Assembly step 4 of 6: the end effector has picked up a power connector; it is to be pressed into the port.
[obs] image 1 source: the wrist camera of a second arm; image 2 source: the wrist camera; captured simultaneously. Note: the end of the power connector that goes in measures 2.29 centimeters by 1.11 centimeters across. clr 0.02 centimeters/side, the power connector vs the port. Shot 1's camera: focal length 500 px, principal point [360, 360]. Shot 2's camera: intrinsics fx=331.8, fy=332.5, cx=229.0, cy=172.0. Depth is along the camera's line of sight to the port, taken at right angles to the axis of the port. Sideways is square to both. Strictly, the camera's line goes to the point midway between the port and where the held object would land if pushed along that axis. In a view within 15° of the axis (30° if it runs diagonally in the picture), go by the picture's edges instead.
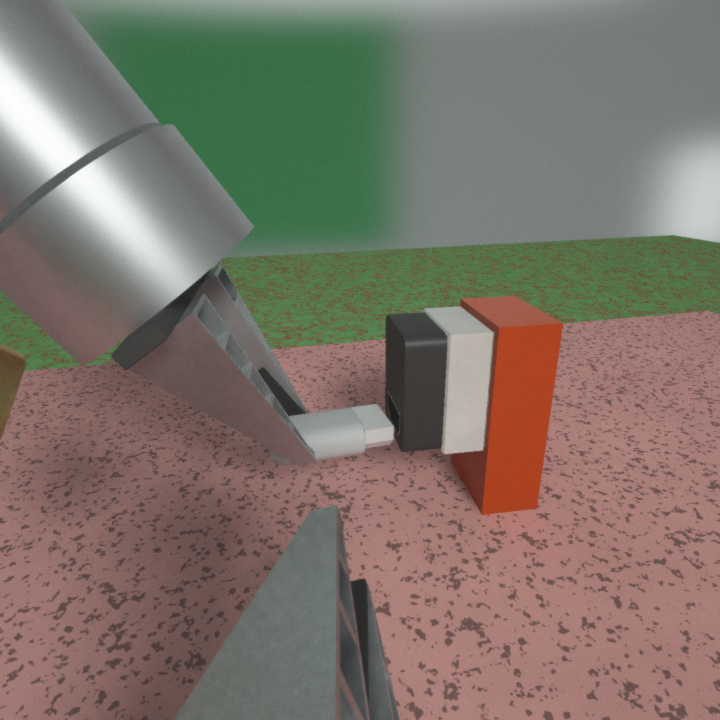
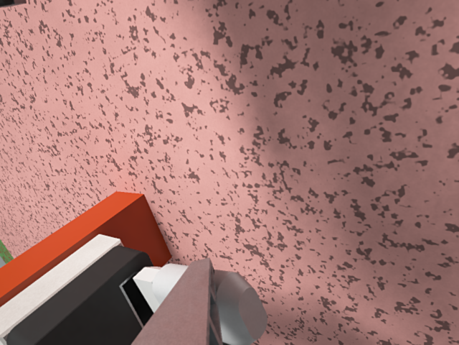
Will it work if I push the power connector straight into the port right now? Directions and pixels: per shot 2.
No. Tilt the power connector's rear end 4° toward the bottom of the picture and 7° further from the camera, pivoting on its tip. Move the power connector 4 mm toward the bottom of the picture and 1 mm nearer to the camera. Then push it straight in.
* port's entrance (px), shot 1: [393, 415]
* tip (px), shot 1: [385, 425]
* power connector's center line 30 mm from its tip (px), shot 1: [321, 435]
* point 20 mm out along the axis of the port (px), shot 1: [350, 418]
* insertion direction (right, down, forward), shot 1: [0.99, -0.07, 0.14]
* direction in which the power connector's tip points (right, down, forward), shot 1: [0.96, -0.11, 0.27]
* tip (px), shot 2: [155, 290]
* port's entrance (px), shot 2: [143, 296]
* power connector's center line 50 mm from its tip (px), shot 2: [244, 311]
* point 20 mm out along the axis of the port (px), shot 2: [175, 309]
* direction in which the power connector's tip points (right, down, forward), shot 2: [-0.73, 0.10, 0.67]
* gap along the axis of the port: 4 mm
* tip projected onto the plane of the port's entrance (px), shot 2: [148, 287]
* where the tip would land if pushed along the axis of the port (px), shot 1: [394, 424]
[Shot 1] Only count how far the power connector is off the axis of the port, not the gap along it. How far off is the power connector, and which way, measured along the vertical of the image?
4 mm toward the bottom
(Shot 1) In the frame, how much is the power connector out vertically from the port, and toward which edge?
4 mm, toward the bottom edge
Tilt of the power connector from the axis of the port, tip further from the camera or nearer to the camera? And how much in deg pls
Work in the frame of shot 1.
further, 7°
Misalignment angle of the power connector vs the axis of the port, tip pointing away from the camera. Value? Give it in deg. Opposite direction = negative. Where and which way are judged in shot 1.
7
